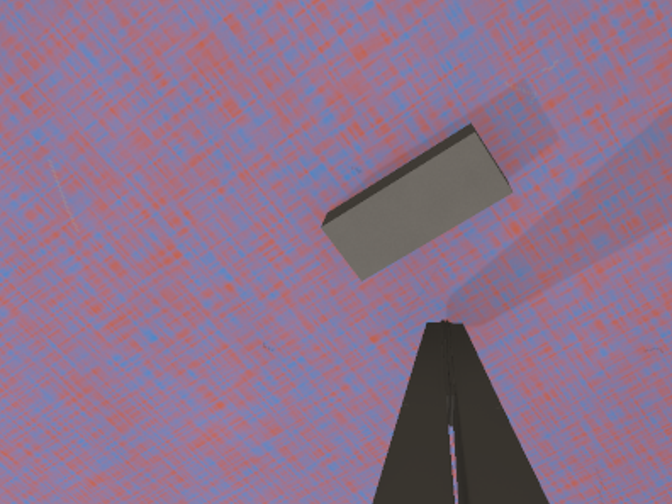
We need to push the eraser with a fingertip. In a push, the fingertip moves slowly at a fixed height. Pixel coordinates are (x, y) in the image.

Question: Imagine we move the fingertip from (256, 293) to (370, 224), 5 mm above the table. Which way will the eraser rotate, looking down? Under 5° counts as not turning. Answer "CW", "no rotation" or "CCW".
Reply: no rotation
